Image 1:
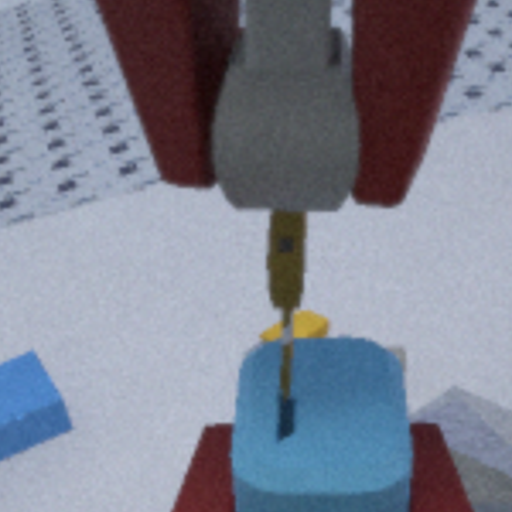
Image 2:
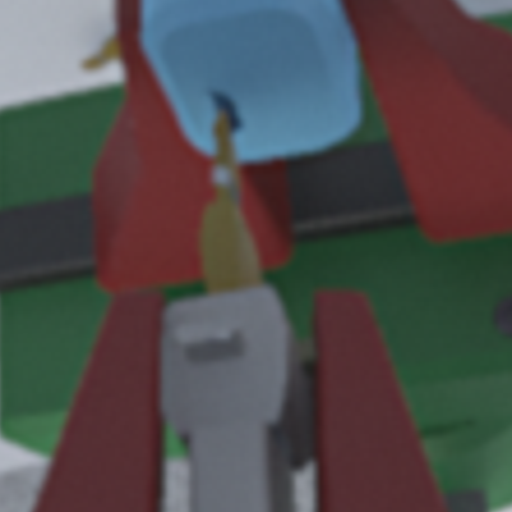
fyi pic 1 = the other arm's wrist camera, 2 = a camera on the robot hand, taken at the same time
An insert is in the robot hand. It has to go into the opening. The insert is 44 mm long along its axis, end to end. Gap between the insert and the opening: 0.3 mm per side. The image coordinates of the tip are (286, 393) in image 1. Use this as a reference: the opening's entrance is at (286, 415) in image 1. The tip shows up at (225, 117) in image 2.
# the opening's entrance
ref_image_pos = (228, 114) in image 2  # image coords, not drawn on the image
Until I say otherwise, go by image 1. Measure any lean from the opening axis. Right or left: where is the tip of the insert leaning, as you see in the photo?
left
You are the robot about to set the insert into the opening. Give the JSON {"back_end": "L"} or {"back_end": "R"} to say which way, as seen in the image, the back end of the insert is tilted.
{"back_end": "R"}
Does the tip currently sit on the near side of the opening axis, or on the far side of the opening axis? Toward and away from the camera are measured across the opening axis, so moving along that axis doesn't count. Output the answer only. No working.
far side
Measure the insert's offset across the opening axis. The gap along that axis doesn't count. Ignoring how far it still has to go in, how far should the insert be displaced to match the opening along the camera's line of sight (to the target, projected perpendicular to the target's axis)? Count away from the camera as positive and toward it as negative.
-1.3 mm
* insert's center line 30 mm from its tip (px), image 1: (289, 59)
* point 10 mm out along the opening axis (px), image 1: (282, 319)
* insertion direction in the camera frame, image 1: [0.02, 0.72, 0.69]
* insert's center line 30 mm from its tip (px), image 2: (241, 441)
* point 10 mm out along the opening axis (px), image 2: (229, 209)
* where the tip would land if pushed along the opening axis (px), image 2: (225, 105)
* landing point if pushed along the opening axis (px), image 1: (287, 406)
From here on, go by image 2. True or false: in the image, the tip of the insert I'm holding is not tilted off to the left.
False
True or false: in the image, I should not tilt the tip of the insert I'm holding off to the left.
True
